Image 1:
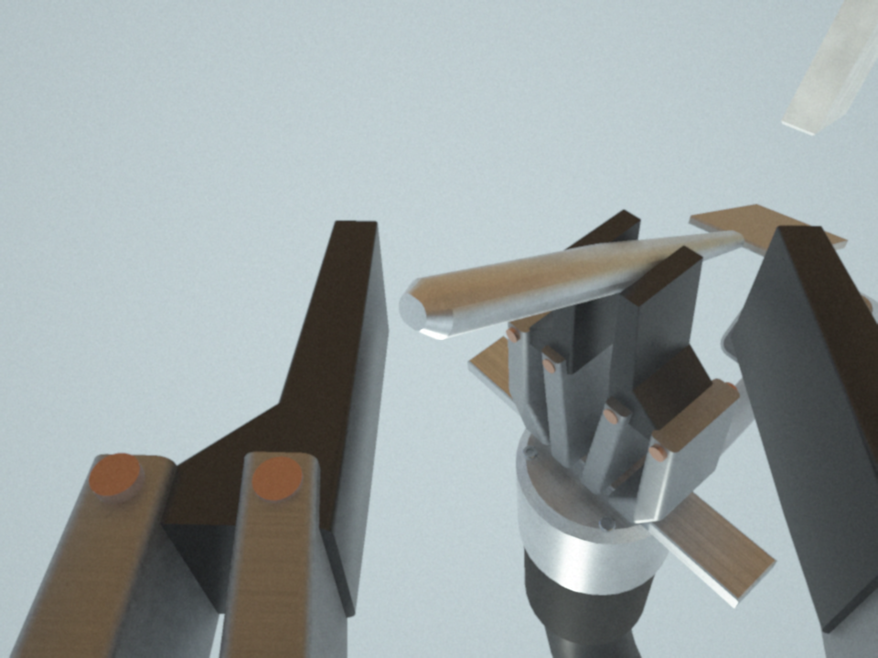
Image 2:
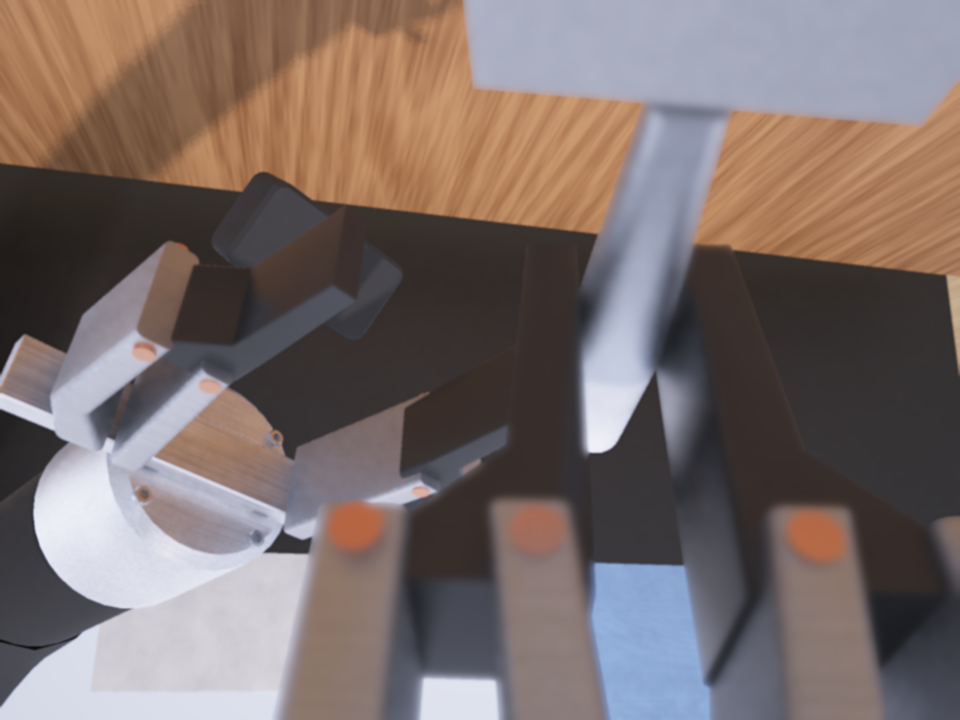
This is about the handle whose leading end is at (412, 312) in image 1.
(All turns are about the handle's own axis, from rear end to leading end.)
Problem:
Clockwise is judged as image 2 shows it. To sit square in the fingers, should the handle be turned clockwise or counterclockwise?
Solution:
Counterclockwise
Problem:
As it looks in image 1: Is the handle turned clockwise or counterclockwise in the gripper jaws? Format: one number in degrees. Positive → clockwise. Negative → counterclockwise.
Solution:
-6
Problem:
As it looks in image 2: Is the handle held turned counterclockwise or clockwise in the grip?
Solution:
Clockwise
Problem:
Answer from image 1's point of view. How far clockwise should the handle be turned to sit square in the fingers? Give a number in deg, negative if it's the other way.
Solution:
6
